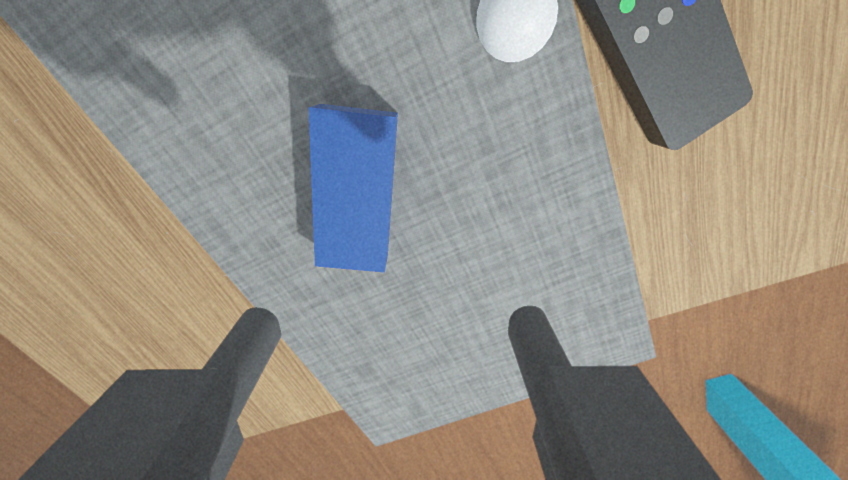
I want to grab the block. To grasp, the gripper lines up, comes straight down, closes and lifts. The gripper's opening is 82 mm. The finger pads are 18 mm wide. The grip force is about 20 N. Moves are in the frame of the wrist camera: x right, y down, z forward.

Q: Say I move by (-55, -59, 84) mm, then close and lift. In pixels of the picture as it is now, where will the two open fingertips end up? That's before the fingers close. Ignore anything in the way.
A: (247, 193) and (382, 193)

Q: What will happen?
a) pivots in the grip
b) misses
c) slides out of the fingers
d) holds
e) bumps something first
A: e

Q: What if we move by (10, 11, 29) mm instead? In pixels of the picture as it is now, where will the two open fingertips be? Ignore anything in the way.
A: (331, 334) and (515, 332)

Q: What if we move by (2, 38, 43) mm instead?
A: (321, 382) and (489, 381)
